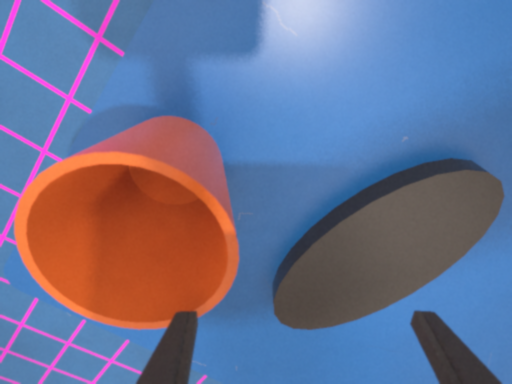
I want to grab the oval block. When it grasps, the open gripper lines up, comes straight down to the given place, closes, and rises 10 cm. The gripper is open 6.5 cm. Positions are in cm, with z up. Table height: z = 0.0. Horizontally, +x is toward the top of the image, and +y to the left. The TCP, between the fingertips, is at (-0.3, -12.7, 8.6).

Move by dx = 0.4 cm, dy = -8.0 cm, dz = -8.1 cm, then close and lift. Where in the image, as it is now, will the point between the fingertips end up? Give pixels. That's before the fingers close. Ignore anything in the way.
(441, 182)

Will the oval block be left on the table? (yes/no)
yes
